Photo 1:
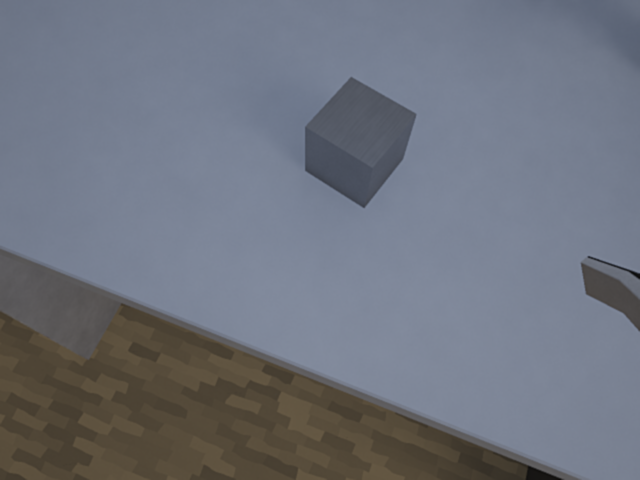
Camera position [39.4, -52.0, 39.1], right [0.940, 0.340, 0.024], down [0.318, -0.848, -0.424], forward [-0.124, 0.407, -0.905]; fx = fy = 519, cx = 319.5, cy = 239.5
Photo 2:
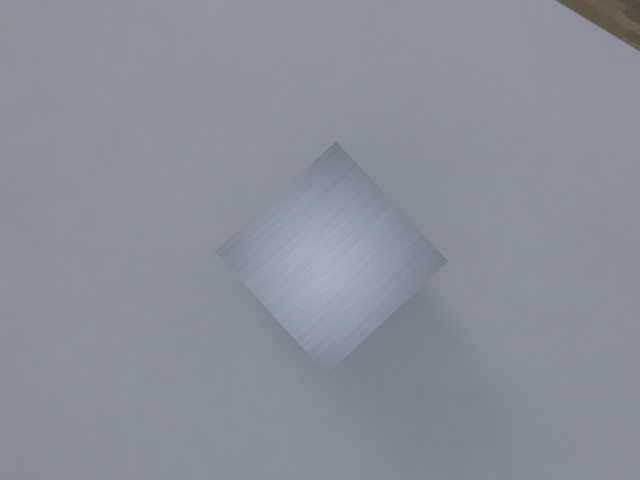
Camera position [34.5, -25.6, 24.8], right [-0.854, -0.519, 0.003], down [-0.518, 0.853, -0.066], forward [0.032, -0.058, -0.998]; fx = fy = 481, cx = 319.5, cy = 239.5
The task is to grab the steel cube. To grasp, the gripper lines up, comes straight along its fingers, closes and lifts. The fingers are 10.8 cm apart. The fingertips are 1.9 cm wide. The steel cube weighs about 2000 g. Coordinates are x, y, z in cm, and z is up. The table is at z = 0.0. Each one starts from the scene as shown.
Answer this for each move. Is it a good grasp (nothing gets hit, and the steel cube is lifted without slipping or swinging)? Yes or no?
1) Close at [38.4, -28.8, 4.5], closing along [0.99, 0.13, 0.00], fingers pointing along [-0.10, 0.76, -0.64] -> No
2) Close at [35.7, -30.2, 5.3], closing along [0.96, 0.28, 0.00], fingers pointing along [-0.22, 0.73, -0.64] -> No
